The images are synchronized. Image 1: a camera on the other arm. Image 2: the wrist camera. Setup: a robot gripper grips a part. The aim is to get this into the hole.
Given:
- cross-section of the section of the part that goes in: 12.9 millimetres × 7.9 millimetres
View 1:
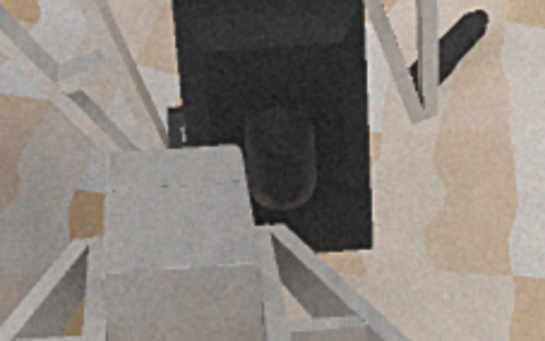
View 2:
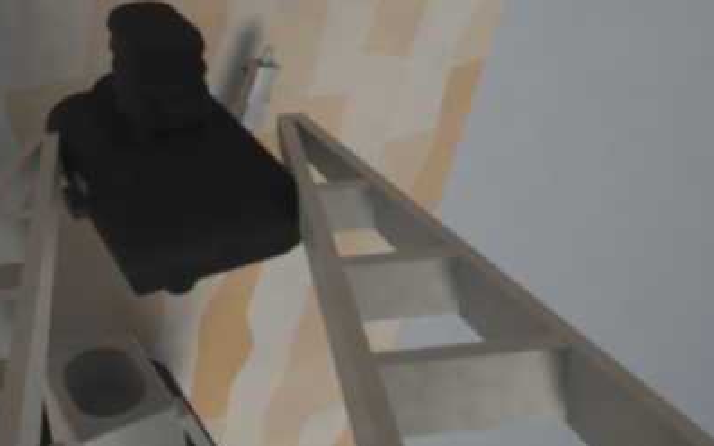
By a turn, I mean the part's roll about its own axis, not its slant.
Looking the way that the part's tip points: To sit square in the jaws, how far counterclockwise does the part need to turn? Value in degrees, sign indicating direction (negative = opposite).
-18
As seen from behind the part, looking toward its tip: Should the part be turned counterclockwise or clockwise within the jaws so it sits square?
Clockwise
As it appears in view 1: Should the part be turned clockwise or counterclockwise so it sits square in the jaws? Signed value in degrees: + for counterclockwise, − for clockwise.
18
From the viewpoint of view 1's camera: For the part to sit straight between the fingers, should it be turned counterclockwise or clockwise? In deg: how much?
Counterclockwise, 18 degrees
